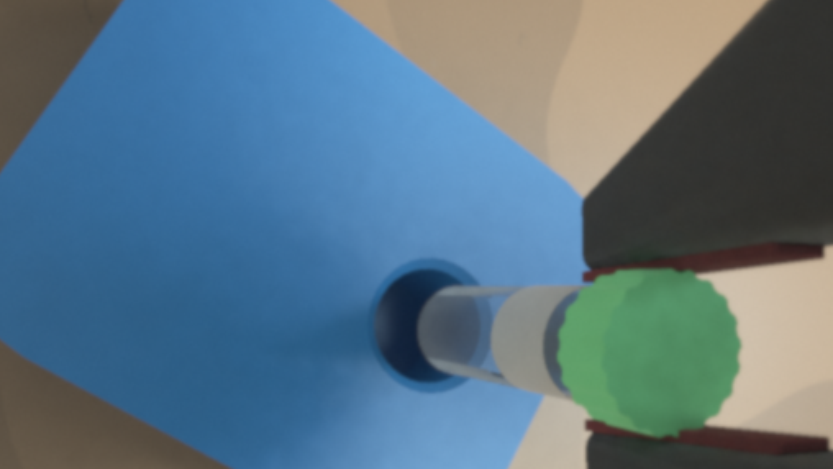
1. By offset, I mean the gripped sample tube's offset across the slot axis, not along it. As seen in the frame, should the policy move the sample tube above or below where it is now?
Above
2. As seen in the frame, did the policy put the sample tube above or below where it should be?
Below
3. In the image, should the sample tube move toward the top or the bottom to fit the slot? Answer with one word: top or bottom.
top
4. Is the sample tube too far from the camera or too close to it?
Too far from the camera, by 1 mm.
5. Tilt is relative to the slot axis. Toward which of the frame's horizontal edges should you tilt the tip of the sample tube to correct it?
Toward the bottom edge
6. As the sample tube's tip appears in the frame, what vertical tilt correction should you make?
Tip tilted down
